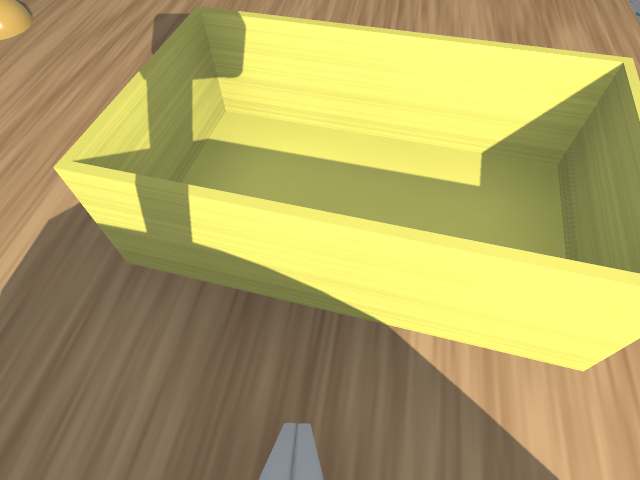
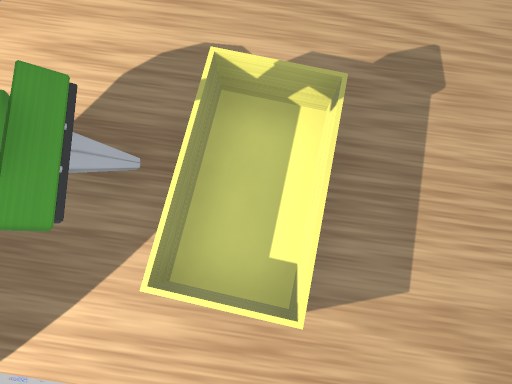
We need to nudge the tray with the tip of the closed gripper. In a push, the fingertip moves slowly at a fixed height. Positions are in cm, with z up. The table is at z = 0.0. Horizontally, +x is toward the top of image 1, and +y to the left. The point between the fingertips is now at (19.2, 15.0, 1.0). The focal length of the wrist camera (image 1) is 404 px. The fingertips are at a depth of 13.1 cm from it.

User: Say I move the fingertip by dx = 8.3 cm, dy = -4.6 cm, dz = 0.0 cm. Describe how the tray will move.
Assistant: It slides, and turns counterclockwise by about 20° (seen from above).

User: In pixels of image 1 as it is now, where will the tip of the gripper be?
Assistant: (408, 227)

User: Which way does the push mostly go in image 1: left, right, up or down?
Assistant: up

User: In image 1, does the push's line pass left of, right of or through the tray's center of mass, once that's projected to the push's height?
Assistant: Right of it
